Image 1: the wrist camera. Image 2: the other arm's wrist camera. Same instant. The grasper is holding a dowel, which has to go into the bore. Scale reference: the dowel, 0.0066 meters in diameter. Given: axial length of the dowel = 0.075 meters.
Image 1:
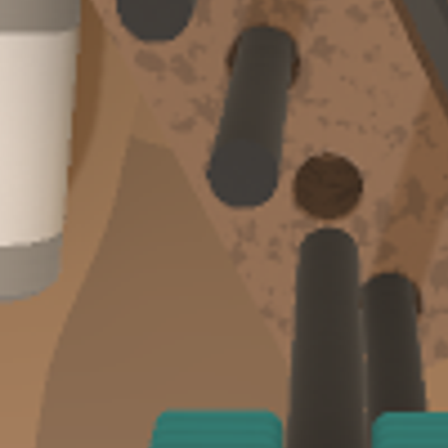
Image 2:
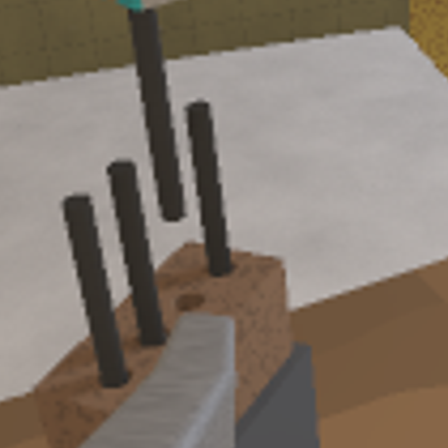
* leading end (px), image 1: [328, 256]
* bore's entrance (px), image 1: [328, 187]
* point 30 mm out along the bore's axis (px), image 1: [326, 268]
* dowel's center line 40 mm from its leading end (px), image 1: [327, 407]
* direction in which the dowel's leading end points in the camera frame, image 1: [-0.05, -0.35, 0.93]
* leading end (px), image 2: [173, 215]
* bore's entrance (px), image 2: [187, 301]
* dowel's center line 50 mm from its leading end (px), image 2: [144, 24]
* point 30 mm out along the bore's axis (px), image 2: [171, 200]
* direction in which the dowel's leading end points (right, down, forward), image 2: [0.10, 0.89, 0.45]
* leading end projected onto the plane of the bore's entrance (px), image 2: [187, 300]
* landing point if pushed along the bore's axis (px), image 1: [329, 187]
